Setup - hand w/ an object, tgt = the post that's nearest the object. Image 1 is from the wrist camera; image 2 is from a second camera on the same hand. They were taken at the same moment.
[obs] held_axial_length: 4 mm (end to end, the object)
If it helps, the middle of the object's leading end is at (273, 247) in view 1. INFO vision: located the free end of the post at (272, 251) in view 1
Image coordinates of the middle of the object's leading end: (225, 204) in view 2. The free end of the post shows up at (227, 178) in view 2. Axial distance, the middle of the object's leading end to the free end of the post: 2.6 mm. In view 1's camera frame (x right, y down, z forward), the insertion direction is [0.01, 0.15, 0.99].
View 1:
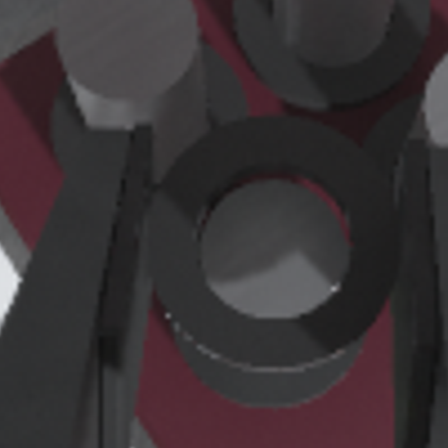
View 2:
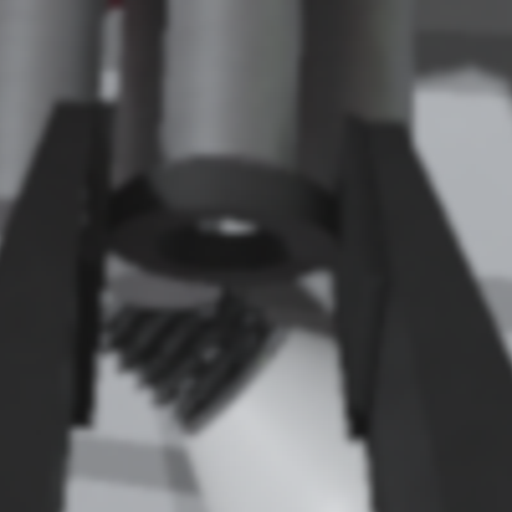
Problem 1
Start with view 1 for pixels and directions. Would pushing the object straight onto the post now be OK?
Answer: Yes. It's lined up and straight, so guide it straight on.
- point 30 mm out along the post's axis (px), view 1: (275, 192)
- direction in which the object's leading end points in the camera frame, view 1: [0.01, 0.15, 0.99]
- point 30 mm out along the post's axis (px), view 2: (213, 496)
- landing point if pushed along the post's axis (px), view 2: (226, 178)
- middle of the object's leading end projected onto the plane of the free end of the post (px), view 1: (273, 252)
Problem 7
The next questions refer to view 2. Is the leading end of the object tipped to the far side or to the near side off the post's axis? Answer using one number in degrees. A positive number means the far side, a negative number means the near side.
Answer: 0.0
